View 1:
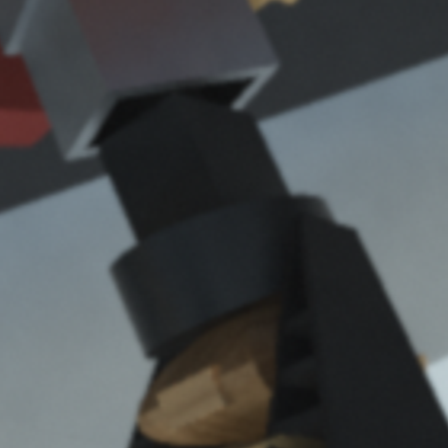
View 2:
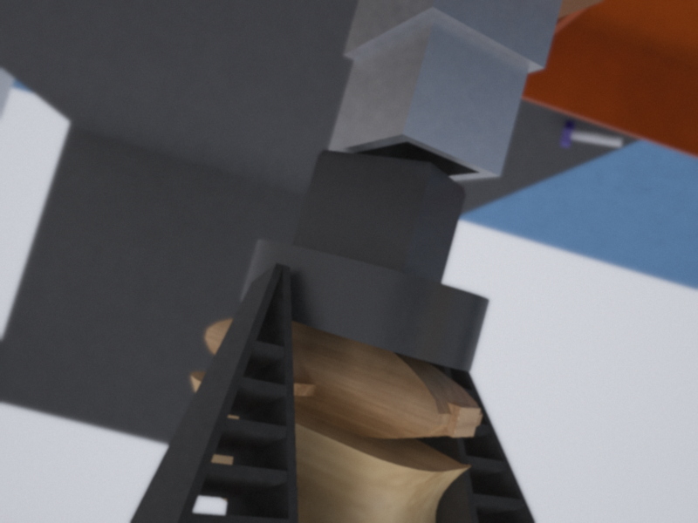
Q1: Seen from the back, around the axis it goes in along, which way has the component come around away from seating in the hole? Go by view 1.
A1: Clockwise

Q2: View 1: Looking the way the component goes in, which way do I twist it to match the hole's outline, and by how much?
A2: Counterclockwise, 30°

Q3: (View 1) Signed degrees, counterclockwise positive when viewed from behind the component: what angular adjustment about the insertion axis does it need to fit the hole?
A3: +30

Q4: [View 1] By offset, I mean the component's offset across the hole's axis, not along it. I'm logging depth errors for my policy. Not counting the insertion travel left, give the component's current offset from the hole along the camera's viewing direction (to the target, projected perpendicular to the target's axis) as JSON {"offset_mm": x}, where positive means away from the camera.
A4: {"offset_mm": 2.5}

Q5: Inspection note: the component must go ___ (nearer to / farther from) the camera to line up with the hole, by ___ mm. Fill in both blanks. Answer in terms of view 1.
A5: Nearer to, 2.5 mm

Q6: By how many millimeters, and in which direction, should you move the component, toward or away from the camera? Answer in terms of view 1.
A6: 2.5 mm toward the camera

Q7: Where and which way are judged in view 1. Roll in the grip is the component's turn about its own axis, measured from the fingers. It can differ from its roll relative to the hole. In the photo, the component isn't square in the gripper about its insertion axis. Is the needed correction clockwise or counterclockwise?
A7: Counterclockwise

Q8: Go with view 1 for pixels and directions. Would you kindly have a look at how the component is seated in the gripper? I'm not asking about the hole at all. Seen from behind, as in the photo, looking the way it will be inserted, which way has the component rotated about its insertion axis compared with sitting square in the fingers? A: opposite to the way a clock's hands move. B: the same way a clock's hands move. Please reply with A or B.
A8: B

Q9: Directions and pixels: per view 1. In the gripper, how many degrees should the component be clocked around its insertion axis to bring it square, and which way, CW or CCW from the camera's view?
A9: 26° CCW
